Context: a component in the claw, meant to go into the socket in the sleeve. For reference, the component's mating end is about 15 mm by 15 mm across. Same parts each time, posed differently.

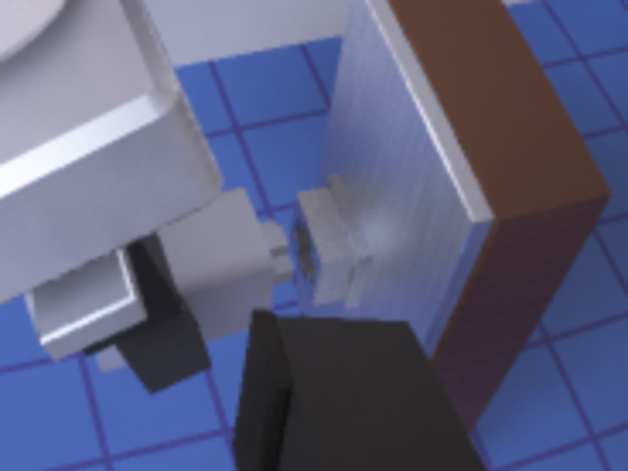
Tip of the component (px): [283, 249]
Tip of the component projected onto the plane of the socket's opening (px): [306, 244]
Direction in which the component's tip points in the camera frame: [0.96, -0.26, 0.12]

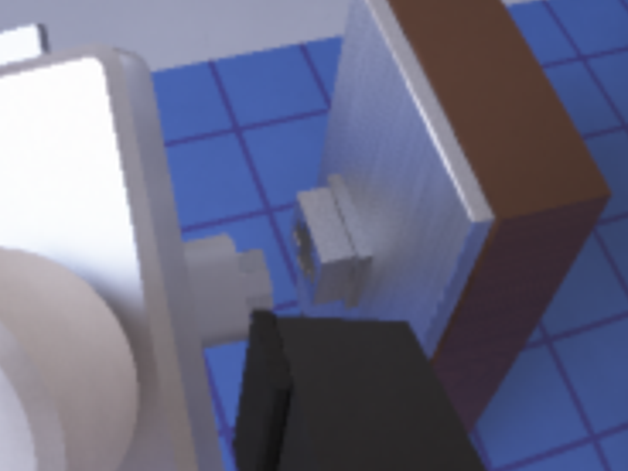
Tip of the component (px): [267, 277]
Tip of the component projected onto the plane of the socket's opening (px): [309, 269]
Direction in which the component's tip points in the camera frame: [0.98, -0.20, 0.00]

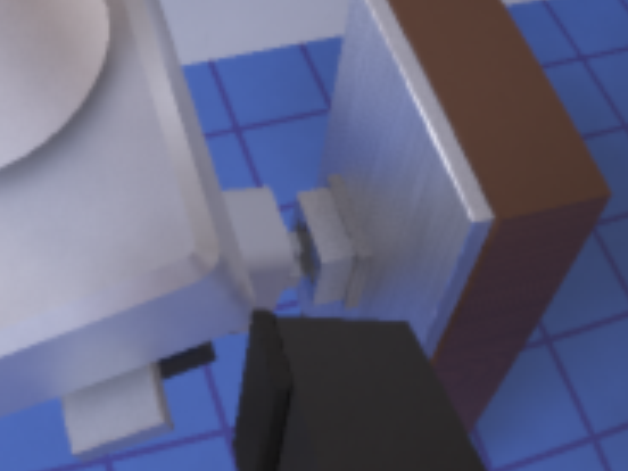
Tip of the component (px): [291, 257]
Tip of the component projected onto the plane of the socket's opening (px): [303, 254]
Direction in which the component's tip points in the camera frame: [0.97, -0.08, 0.25]

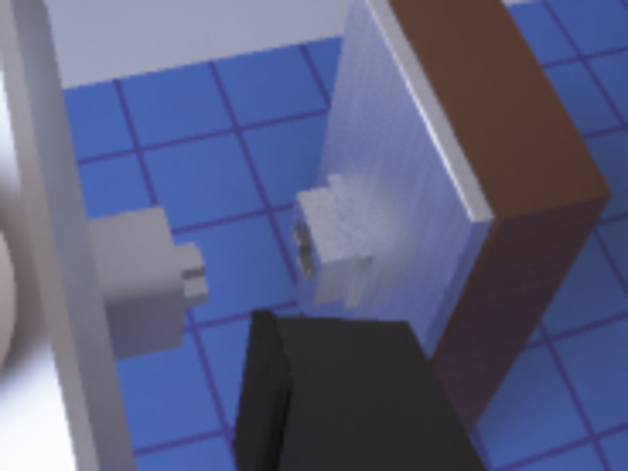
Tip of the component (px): [201, 272]
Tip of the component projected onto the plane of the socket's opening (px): [304, 251]
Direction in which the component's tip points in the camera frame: [0.97, -0.18, 0.13]

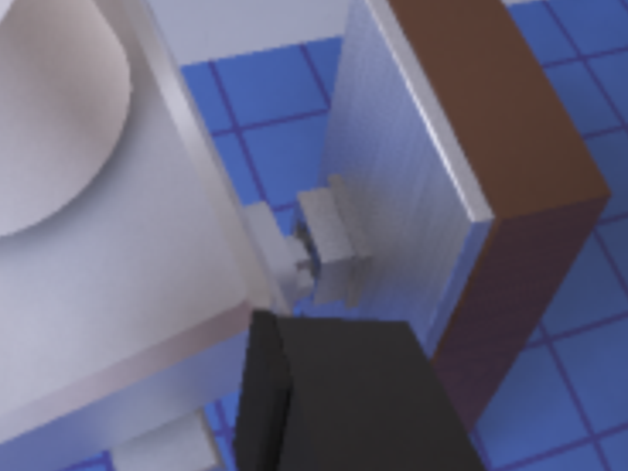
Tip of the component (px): [302, 264]
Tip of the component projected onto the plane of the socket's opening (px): [310, 263]
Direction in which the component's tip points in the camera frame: [0.95, -0.25, 0.18]

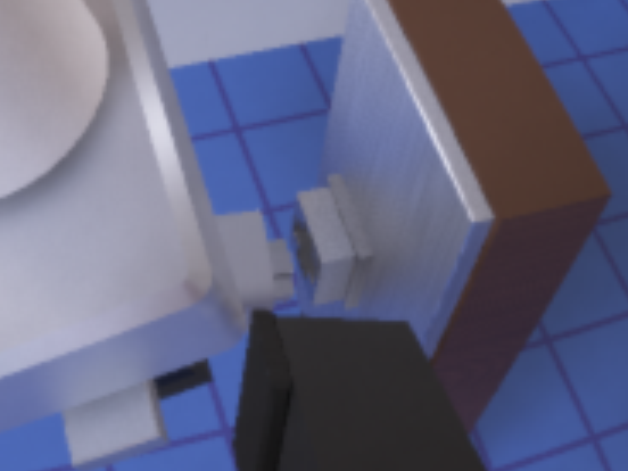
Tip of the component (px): [288, 269]
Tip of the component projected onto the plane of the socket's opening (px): [301, 266]
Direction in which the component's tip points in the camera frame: [0.99, -0.11, 0.07]
